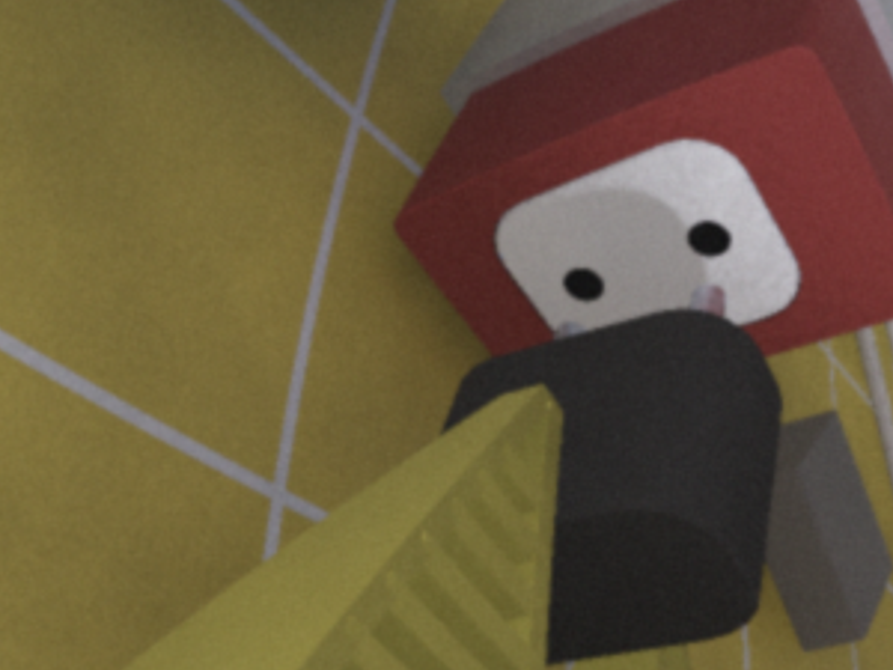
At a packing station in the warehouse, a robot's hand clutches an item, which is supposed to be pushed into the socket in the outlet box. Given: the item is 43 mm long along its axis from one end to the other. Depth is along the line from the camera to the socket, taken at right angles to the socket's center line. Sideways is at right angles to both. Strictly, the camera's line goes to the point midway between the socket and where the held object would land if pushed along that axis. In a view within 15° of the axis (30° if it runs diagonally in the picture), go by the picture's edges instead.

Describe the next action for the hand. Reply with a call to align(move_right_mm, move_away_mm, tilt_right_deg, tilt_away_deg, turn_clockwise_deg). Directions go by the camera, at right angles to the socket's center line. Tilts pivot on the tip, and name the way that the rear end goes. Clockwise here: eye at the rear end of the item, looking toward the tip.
align(-1.3, -0.2, 0, 0, -5)
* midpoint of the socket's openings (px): [644, 262]
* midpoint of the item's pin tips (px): [640, 314]
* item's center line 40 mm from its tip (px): [573, 571]
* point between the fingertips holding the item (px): [590, 488]
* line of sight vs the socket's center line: 38 degrees

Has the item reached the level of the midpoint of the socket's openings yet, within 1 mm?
no
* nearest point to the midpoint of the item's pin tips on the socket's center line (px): [630, 310]
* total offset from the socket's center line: 1.3 mm
